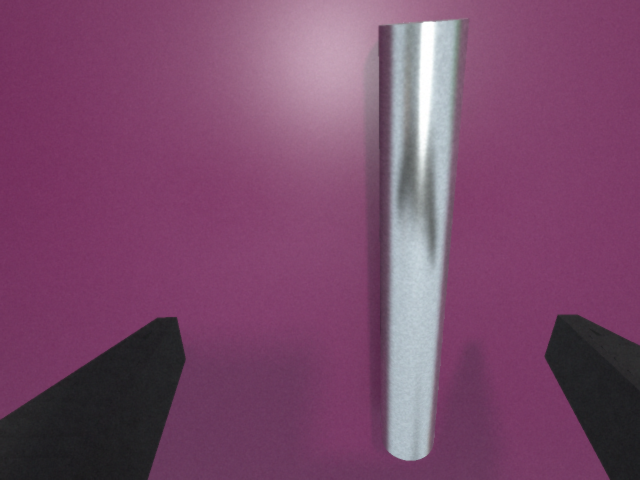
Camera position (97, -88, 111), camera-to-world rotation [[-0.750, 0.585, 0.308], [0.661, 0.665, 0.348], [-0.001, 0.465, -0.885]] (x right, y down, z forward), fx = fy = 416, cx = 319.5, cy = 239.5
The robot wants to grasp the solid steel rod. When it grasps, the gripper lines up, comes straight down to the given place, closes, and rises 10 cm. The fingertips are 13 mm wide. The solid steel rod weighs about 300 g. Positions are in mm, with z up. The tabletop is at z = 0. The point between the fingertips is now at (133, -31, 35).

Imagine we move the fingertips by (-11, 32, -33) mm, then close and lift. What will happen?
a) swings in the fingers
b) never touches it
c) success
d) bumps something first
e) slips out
c

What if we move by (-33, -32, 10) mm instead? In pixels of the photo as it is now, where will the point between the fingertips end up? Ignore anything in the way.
(408, 161)

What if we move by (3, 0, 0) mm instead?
(354, 344)

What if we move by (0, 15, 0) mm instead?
(401, 372)

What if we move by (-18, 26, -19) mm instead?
(464, 314)
